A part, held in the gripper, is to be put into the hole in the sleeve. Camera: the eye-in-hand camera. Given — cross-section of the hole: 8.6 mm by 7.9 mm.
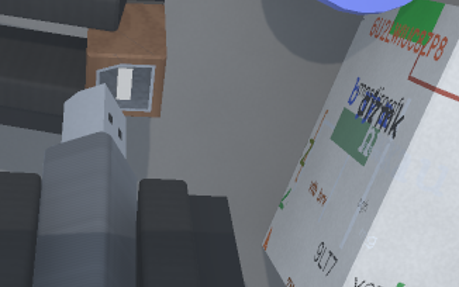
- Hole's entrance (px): [124, 87]
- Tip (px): [93, 106]
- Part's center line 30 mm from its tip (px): [86, 262]
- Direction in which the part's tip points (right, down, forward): [0.04, -0.72, 0.70]
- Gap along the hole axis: 2.9 mm
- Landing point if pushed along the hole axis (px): [94, 94]
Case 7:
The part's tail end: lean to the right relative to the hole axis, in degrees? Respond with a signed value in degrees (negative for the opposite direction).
-1
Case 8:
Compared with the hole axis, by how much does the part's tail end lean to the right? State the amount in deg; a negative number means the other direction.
-1
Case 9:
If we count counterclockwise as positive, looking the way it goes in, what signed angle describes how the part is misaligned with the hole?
26°
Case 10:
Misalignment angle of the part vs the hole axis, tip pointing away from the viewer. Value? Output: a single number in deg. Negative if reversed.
-1
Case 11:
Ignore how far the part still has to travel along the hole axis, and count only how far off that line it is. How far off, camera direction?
1.4 mm too far from the camera.
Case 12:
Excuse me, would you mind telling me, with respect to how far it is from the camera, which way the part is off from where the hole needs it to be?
Too far from the camera
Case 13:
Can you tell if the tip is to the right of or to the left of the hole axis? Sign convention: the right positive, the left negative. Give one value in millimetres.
-4.6
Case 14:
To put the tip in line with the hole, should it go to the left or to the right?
Right
